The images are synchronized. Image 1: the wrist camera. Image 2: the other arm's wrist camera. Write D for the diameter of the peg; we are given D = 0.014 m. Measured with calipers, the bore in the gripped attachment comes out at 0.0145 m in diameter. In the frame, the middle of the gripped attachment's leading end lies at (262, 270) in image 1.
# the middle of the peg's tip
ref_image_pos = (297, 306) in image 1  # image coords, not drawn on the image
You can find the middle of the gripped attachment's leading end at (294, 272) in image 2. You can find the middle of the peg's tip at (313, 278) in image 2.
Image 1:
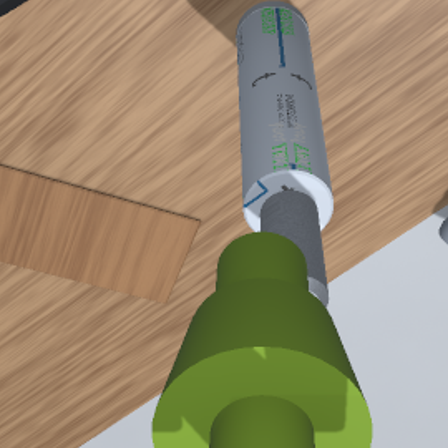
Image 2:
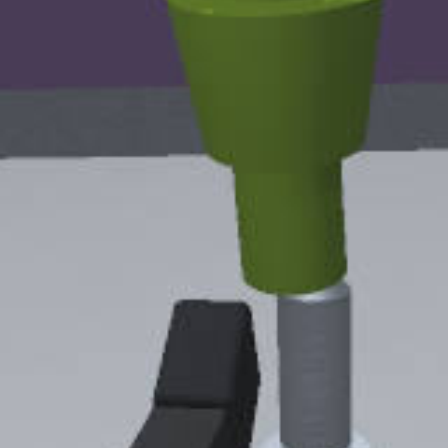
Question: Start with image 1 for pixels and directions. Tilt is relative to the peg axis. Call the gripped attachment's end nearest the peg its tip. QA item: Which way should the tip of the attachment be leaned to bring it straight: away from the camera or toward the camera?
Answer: The tip should be leaned 8° toward the camera.

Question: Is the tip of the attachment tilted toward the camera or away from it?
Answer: away

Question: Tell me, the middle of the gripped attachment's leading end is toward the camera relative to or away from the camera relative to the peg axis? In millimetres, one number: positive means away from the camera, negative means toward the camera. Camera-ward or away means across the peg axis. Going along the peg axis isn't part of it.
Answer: -16.7

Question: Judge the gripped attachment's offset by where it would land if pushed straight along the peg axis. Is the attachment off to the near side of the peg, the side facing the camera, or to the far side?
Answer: near

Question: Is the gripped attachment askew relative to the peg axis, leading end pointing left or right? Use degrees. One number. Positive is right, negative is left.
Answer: 1

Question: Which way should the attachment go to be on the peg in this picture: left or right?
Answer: right
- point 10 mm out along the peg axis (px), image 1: (300, 338)
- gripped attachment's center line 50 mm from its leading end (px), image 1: (262, 434)
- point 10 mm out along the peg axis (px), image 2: (313, 227)
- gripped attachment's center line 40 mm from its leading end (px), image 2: (279, 49)
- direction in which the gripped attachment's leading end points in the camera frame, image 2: [0.02, 0.95, 0.31]
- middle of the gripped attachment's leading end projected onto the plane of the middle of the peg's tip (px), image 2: (295, 310)
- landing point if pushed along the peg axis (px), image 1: (260, 248)

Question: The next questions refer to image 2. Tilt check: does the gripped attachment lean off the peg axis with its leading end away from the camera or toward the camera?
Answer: away

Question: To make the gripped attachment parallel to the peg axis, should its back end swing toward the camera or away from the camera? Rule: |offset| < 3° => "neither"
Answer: away
